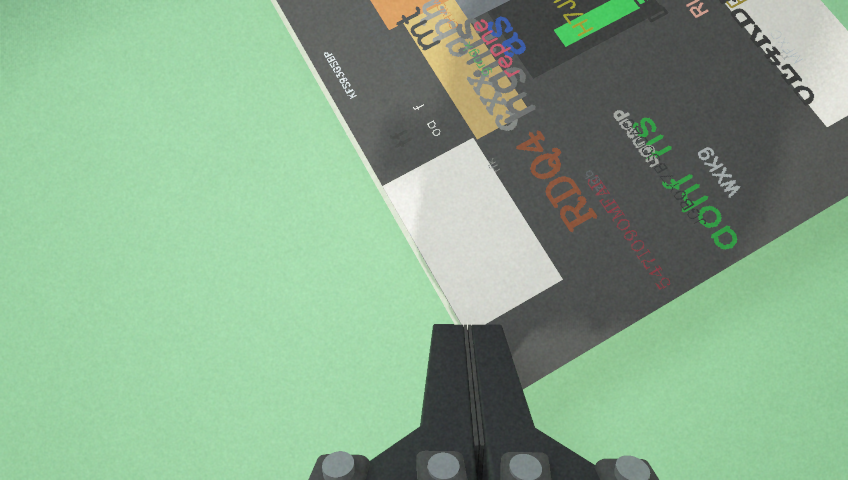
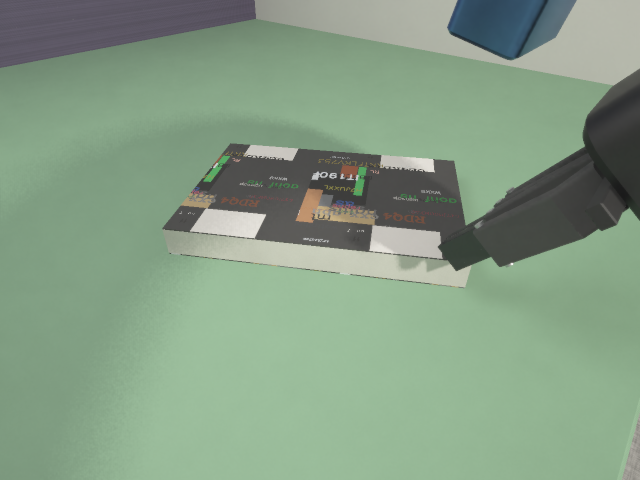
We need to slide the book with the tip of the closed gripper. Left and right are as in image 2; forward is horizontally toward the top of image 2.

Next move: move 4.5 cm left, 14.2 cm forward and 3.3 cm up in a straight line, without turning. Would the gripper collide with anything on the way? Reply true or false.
false
